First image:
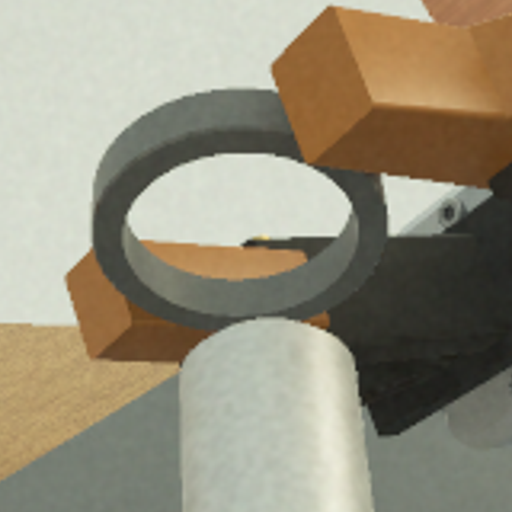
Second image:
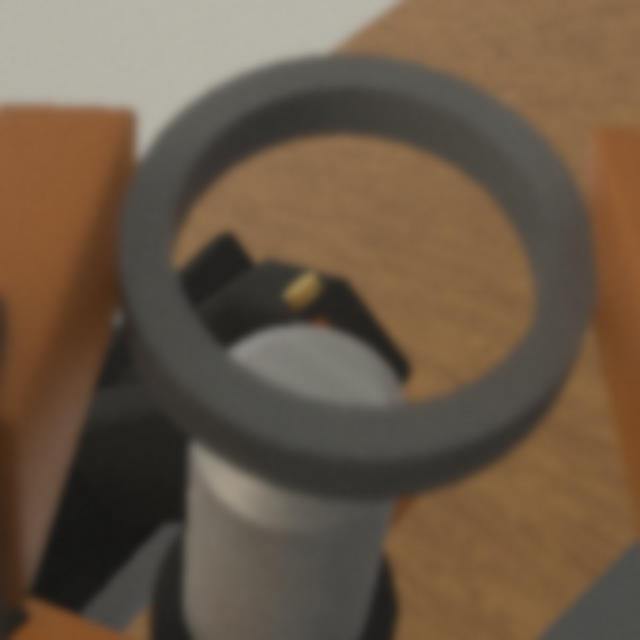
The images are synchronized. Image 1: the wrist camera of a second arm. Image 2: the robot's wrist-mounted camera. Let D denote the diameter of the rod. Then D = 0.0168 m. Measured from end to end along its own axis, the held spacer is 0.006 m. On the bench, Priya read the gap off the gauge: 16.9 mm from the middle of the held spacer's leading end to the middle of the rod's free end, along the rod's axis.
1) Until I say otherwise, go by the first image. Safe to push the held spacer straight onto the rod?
Yes. It's lined up and straight, so push it straight on.
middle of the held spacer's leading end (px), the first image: [241, 241]
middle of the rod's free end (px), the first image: [266, 360]
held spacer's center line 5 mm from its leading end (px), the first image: [239, 207]
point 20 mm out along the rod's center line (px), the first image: [255, 210]
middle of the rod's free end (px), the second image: [304, 409]
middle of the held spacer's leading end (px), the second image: [354, 278]
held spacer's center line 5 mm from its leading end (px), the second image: [362, 235]
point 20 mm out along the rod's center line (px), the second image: [327, 255]
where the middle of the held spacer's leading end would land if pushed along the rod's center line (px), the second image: [332, 405]
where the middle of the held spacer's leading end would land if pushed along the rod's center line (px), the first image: [249, 369]
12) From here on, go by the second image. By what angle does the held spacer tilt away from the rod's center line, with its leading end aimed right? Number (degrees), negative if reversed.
0
